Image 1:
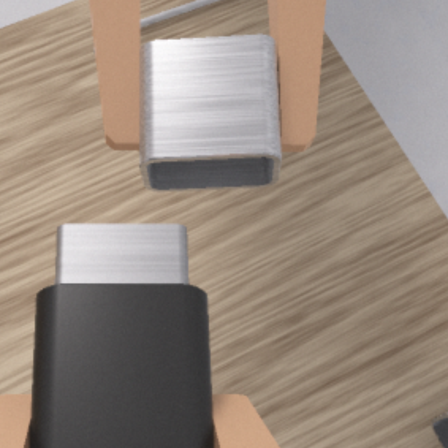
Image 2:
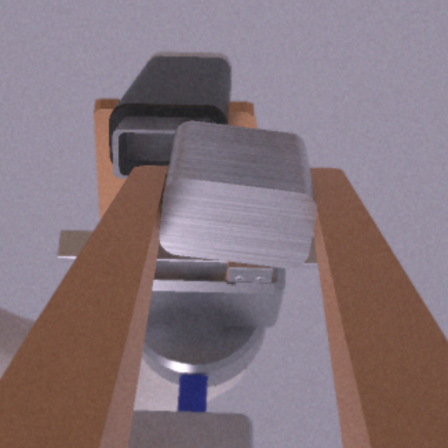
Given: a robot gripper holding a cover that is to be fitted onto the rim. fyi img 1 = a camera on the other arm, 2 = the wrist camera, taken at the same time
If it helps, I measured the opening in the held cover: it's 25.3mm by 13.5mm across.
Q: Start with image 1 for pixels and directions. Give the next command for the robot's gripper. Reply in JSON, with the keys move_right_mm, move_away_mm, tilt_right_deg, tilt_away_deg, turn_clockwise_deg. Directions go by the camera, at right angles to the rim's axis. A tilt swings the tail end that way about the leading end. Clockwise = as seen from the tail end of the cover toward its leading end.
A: {"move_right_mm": -17.7, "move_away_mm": -5.7, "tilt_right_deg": -1, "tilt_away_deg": 10, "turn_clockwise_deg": -6}
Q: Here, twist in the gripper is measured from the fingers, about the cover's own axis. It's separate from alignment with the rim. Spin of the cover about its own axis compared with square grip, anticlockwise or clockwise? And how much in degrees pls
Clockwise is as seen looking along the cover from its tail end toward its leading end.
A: 7.2° clockwise
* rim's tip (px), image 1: (121, 241)
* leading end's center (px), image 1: (210, 174)
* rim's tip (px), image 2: (162, 155)
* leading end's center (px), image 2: (237, 160)
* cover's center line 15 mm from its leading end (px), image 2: (237, 194)
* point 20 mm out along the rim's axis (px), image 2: (153, 181)
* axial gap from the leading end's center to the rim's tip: 18.5 mm
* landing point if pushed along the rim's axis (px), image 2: (237, 138)
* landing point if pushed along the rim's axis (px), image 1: (214, 253)
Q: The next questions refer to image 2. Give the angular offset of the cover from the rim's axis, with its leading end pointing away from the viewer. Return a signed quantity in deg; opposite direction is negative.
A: -9.7
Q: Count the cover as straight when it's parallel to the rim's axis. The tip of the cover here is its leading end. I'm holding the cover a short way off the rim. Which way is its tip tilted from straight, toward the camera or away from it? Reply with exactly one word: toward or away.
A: toward
